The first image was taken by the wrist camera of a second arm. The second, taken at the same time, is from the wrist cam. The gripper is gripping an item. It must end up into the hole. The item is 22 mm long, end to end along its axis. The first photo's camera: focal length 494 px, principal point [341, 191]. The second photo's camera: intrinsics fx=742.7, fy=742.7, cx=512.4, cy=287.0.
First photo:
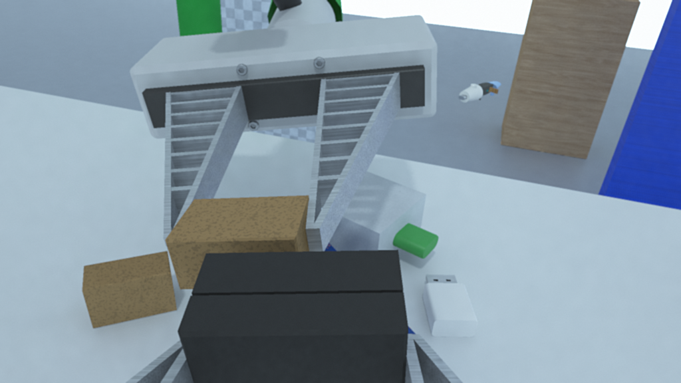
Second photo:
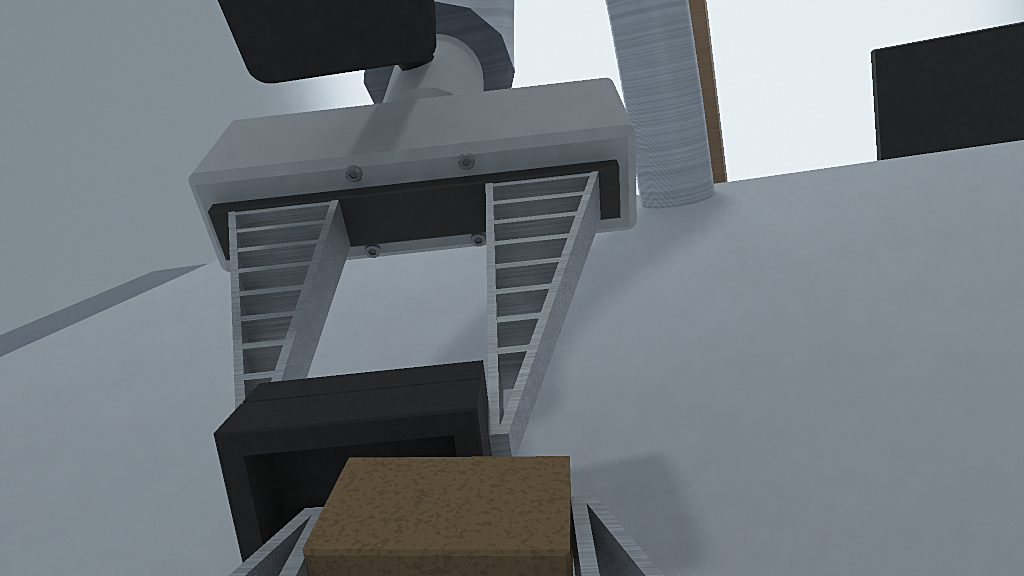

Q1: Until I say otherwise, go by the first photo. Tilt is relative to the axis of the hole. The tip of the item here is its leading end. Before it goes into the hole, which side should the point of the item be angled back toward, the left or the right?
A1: It should be angled back toward the right.
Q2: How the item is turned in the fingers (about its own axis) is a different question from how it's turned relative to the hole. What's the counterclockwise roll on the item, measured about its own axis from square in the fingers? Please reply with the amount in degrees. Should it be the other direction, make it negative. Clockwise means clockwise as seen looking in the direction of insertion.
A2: 0
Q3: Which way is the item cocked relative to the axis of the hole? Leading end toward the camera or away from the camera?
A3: Toward
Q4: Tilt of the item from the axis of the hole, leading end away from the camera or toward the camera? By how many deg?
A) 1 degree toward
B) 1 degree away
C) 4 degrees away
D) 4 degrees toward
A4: D
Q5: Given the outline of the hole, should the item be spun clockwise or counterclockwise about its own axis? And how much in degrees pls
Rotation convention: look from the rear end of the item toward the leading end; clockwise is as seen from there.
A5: 3 degrees counterclockwise
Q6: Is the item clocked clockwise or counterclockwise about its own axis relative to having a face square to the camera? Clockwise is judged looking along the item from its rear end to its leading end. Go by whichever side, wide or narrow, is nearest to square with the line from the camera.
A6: Clockwise
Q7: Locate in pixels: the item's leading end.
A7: [234, 265]
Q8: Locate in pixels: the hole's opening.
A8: [305, 291]
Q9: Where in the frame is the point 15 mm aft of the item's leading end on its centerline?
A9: [249, 233]
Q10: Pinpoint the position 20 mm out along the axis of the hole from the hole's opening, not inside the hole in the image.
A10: [310, 239]
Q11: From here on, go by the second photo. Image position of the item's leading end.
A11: [462, 499]
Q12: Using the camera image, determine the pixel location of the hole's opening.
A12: [356, 492]
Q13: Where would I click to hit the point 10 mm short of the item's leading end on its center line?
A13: [453, 541]
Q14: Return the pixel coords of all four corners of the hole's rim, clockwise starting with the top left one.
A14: [243, 456], [453, 435], [467, 528], [263, 547]
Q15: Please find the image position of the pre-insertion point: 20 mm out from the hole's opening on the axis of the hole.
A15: [327, 564]
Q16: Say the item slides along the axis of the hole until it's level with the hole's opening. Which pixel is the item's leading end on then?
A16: [465, 473]
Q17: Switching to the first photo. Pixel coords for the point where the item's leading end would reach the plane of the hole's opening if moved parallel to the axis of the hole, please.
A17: [228, 288]
